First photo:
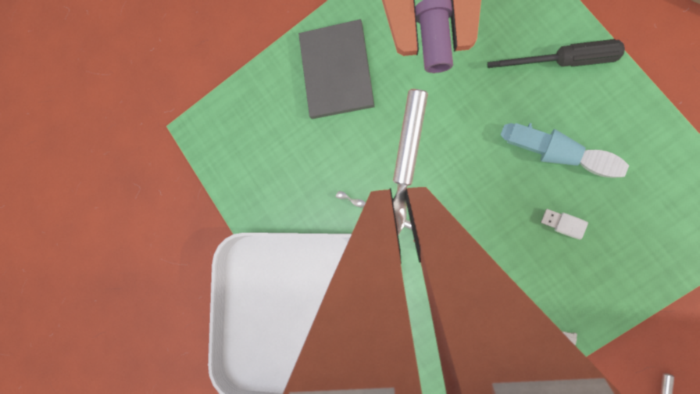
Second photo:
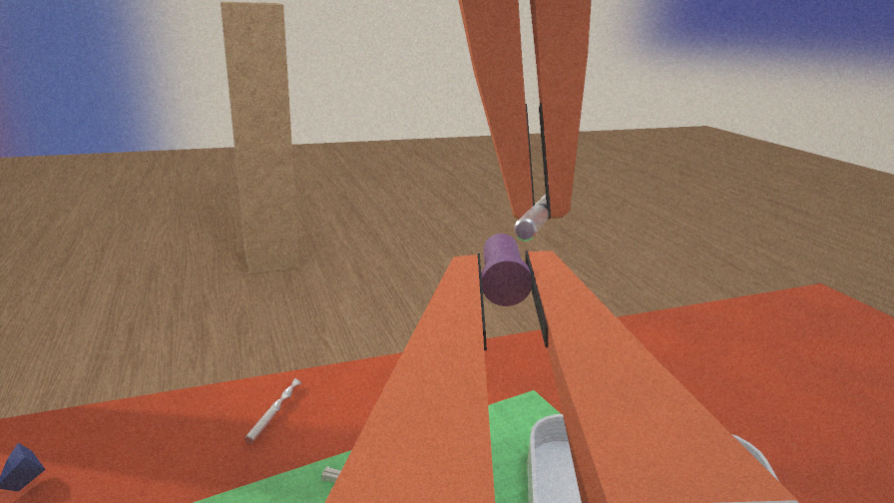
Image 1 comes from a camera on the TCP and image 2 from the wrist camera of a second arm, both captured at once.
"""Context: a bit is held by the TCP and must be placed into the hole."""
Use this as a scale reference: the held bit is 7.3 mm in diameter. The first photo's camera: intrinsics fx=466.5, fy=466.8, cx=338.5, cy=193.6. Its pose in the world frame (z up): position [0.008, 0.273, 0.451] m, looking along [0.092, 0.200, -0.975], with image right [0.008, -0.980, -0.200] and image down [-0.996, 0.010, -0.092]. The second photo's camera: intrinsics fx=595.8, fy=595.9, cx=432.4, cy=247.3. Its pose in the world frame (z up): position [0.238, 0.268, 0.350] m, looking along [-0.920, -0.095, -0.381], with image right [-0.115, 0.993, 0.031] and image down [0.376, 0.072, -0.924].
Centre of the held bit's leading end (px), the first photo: x=418, y=90
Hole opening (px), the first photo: x=438, y=68
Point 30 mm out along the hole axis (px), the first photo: x=446, y=148
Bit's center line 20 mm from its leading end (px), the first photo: x=408, y=145
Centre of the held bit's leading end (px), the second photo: x=524, y=230
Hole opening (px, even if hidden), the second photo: x=500, y=249
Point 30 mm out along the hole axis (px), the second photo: x=494, y=215
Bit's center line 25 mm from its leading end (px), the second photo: x=535, y=218
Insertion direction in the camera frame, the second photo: [-0.03, 0.39, -0.92]
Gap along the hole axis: 8.3 mm
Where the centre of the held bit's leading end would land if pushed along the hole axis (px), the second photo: x=527, y=240
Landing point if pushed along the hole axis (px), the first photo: x=416, y=68
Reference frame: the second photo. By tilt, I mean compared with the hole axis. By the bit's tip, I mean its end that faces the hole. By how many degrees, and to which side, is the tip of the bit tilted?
12° to the left
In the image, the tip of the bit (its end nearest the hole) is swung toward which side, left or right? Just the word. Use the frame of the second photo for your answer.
left
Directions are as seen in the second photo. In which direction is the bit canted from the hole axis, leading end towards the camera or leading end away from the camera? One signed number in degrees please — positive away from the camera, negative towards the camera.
-14
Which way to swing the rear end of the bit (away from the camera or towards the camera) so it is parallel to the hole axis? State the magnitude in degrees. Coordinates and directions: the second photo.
14° towards
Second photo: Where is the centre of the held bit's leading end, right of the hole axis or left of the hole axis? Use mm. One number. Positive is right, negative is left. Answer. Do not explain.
8.6
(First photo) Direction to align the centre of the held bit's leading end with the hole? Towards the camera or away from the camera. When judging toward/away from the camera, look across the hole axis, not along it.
Away
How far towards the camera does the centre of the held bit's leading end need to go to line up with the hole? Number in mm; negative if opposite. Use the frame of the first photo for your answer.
-3.4
